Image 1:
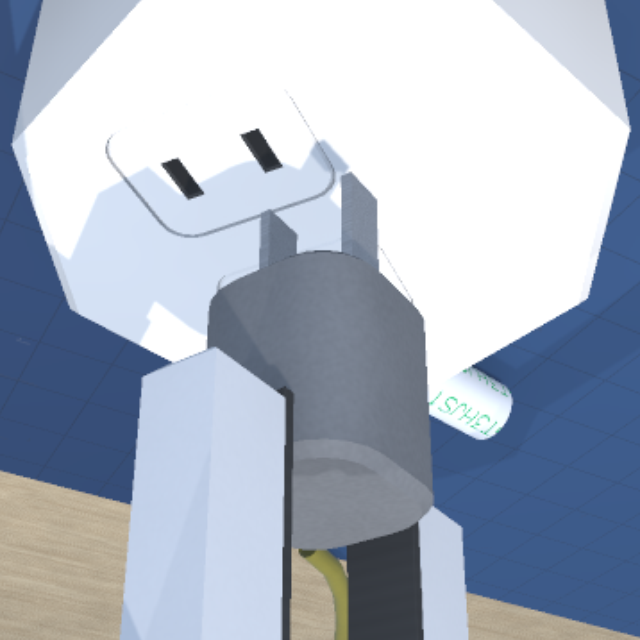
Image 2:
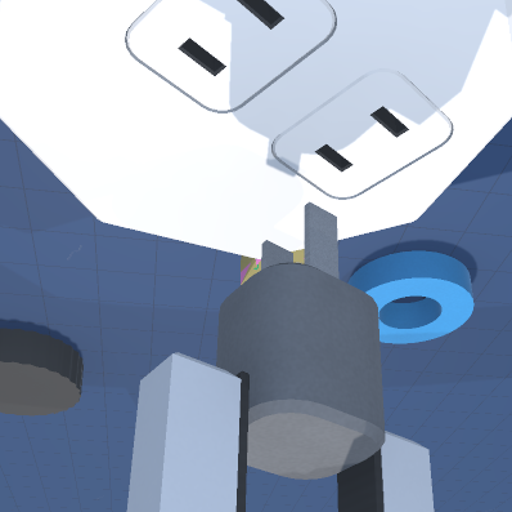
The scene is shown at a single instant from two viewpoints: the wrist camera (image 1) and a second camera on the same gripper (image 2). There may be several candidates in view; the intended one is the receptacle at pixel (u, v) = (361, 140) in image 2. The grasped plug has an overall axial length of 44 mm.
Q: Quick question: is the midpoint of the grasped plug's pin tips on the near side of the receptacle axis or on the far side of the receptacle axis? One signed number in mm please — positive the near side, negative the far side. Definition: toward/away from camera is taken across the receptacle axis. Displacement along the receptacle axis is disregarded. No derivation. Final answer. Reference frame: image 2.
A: -8

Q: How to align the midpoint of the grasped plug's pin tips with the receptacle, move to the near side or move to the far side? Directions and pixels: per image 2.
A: near side

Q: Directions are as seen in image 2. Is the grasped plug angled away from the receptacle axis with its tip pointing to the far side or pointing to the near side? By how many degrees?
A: far side, 4°

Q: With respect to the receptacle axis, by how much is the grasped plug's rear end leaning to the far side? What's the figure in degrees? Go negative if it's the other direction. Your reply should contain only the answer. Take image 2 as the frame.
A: -4

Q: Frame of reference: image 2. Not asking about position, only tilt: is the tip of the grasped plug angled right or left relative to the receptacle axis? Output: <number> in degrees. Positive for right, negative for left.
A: +1

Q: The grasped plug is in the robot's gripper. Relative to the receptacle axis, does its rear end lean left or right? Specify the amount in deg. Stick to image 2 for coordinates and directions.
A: left, 1°

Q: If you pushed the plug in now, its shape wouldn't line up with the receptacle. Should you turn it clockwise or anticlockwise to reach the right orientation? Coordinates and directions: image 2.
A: Turn it clockwise.

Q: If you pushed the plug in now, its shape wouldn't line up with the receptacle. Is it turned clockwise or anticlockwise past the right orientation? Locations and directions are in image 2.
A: It's turned anticlockwise past it.
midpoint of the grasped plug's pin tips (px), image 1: (318, 203)
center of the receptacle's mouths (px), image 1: (221, 165)
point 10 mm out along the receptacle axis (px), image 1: (218, 217)
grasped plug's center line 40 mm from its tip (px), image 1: (317, 474)
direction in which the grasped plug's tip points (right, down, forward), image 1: [0.00, -0.89, 0.46]
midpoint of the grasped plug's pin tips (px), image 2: (298, 229)
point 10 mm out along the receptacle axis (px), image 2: (364, 185)
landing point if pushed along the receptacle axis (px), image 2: (296, 175)
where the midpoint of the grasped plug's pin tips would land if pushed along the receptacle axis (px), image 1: (319, 139)

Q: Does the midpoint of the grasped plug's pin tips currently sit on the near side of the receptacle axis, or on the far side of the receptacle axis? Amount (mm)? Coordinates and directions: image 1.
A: near side, 6 mm

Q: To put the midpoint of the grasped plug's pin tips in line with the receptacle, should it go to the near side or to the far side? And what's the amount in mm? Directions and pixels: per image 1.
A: far side, 6 mm
